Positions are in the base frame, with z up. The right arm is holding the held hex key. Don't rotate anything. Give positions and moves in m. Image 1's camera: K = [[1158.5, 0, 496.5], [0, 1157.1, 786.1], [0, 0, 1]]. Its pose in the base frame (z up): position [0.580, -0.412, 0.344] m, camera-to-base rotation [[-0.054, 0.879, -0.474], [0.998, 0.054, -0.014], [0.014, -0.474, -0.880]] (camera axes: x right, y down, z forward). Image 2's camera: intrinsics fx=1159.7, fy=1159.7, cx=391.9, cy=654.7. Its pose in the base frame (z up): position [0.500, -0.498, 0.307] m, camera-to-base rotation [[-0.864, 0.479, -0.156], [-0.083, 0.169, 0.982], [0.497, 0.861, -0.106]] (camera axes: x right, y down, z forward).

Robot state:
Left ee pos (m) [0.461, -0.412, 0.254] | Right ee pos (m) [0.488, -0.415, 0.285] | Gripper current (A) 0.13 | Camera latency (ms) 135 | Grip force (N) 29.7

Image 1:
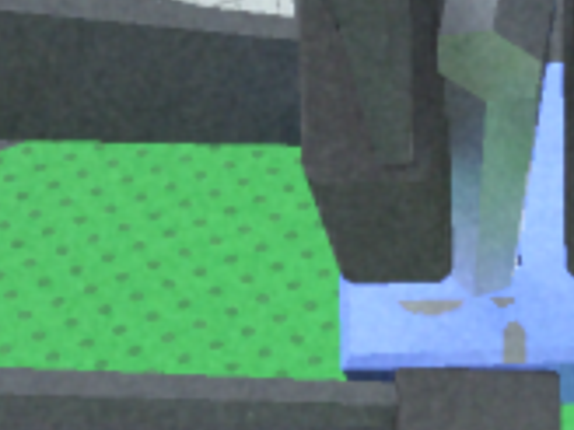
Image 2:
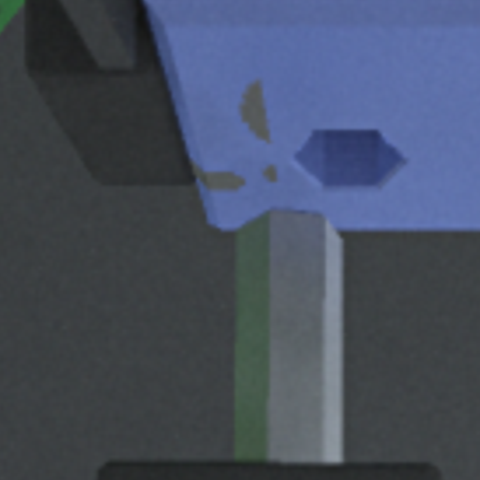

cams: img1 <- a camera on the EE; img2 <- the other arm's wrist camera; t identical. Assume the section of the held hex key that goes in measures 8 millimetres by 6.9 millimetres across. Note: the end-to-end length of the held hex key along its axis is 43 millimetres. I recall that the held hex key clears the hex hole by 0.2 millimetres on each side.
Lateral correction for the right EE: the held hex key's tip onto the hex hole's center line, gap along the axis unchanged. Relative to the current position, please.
[-0.004, 0.000, 0.002]

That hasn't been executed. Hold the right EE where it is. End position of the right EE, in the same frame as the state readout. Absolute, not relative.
[0.488, -0.415, 0.285]
